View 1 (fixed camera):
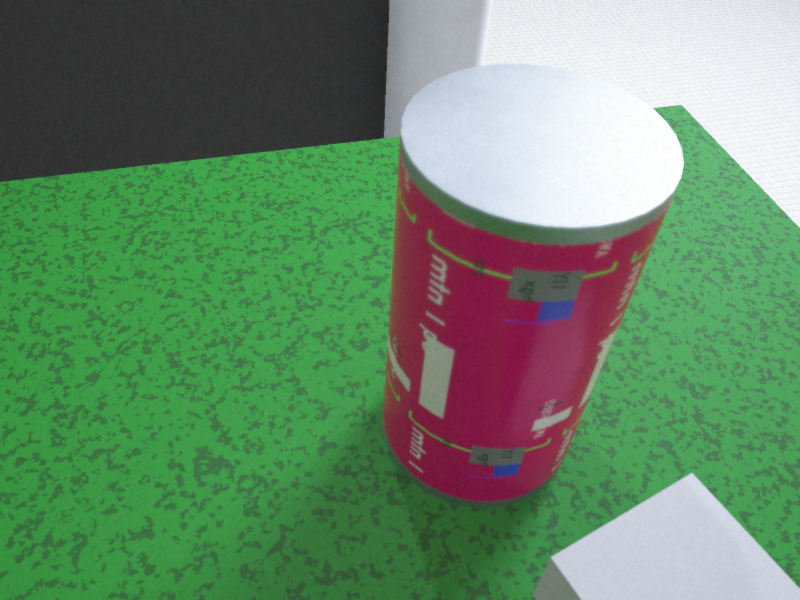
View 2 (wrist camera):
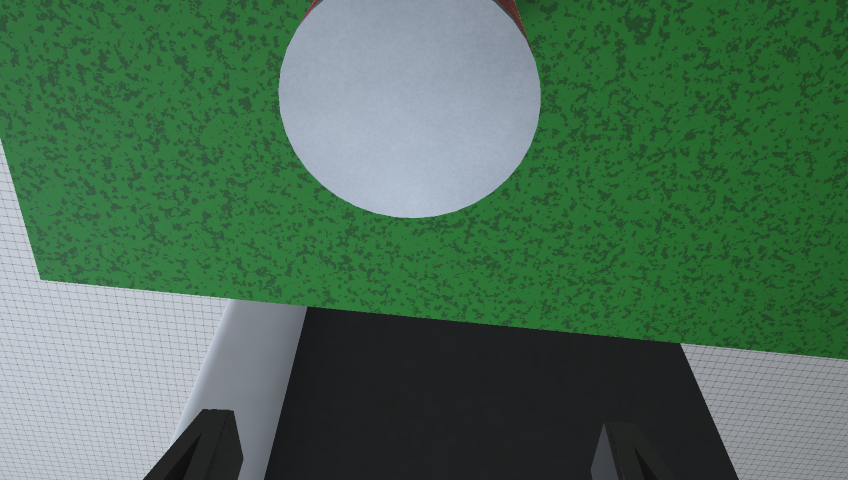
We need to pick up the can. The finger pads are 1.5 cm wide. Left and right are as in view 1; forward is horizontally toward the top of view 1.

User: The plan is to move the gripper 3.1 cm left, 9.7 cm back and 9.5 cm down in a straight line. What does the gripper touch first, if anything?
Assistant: The can
